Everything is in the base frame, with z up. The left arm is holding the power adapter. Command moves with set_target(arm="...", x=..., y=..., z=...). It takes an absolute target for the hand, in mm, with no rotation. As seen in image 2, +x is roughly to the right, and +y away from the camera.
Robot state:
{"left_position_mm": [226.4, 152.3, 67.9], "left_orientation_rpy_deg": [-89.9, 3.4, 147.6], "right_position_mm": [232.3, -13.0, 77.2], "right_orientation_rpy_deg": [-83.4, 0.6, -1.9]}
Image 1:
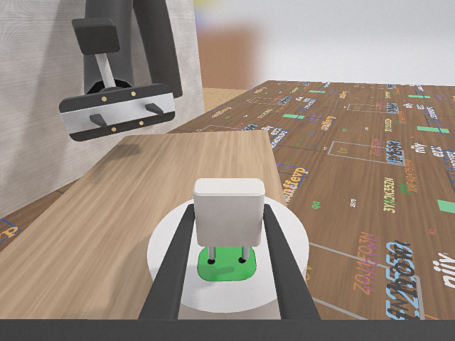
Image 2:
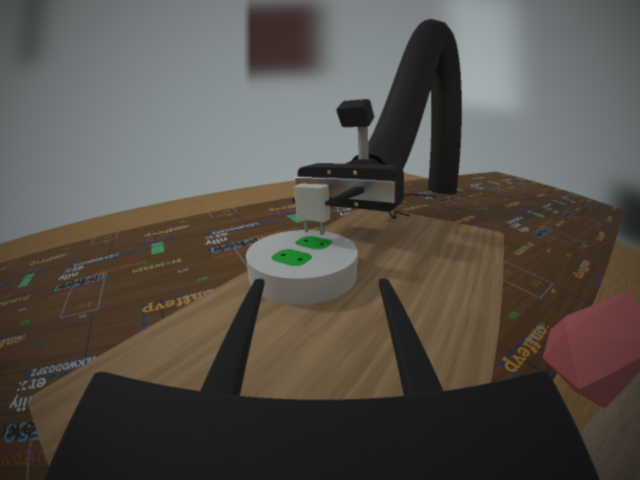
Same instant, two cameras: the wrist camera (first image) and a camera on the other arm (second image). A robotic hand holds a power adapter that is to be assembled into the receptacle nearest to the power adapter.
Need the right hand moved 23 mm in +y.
set_target(arm="right", x=232.3, y=10.0, z=77.2)
